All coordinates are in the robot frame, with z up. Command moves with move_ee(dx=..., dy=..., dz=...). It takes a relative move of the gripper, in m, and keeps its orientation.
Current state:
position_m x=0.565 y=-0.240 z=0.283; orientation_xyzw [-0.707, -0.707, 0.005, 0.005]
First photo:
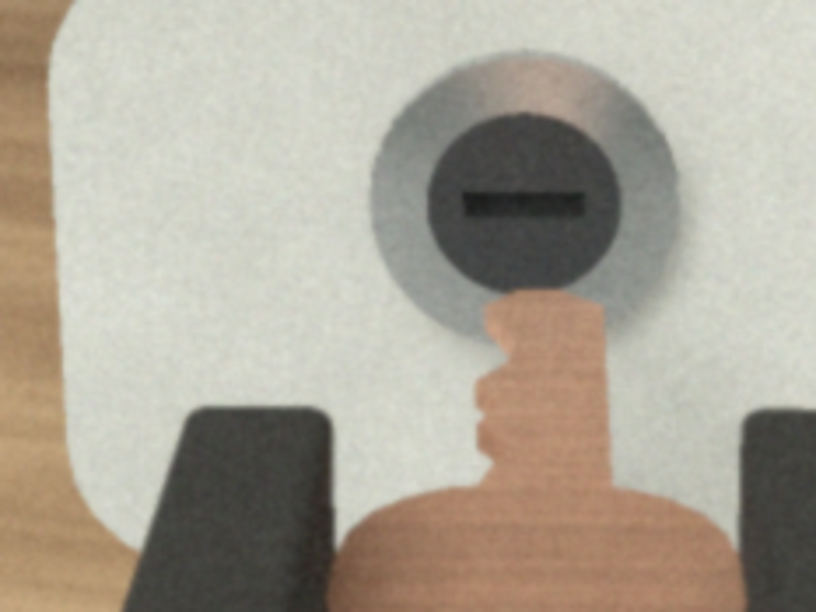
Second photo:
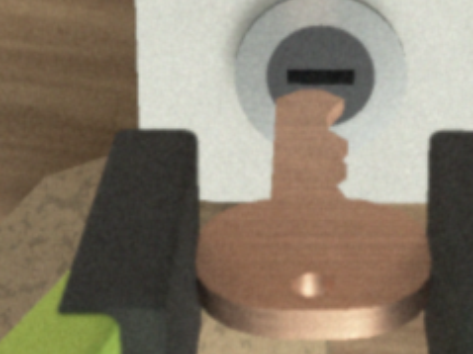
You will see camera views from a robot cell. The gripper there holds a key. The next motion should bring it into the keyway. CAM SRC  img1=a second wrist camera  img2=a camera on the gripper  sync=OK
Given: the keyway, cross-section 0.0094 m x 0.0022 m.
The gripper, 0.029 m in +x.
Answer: move_ee(dx=0.029, dy=0.000, dz=0.000)
